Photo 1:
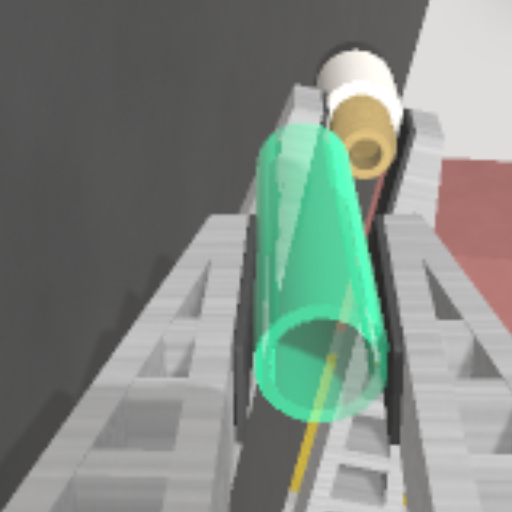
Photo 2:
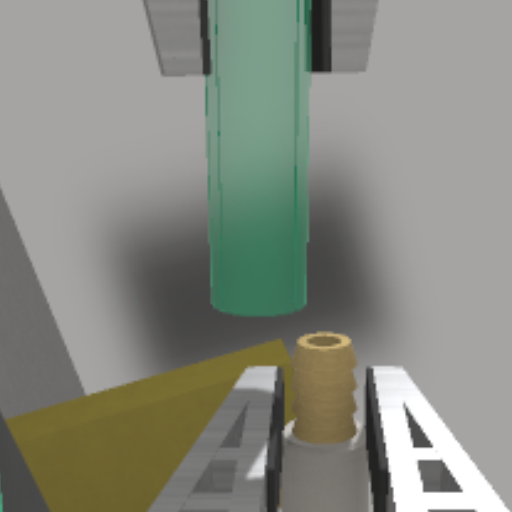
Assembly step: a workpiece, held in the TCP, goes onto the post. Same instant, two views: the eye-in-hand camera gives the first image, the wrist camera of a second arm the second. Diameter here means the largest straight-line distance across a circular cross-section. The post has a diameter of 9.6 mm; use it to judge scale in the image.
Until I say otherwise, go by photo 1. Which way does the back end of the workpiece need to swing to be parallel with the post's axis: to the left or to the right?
Left

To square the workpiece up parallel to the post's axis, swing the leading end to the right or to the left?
Right
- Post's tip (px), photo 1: [365, 154]
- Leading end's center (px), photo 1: [303, 166]
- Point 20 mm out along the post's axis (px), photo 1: [374, 206]
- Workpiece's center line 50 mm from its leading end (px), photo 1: [319, 340]
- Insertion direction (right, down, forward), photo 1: [0.03, -0.45, 0.89]
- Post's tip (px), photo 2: [324, 340]
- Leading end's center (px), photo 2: [259, 304]
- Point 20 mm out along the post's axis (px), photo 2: [323, 196]
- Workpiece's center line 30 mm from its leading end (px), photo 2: [257, 68]
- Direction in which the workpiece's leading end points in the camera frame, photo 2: [-0.02, 0.92, 0.39]
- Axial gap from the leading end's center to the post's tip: 6 mm
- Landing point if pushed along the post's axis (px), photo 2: [260, 345]
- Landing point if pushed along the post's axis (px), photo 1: [302, 152]

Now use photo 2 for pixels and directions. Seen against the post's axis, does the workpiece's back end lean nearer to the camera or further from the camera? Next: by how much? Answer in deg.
0°

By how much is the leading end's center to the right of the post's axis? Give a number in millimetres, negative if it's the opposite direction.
-9

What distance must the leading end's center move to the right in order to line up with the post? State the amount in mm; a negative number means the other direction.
+9
